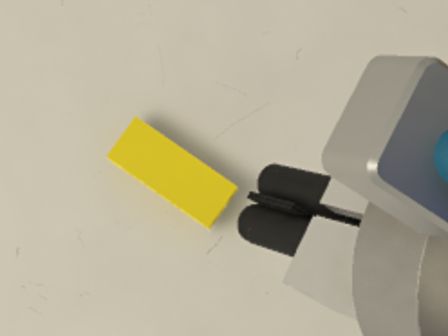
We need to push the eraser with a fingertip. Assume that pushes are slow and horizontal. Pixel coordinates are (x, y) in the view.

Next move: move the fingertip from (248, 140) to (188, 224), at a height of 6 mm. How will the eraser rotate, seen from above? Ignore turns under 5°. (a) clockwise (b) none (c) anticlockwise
a

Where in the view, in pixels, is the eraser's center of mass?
(172, 173)

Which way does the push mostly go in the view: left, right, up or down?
down
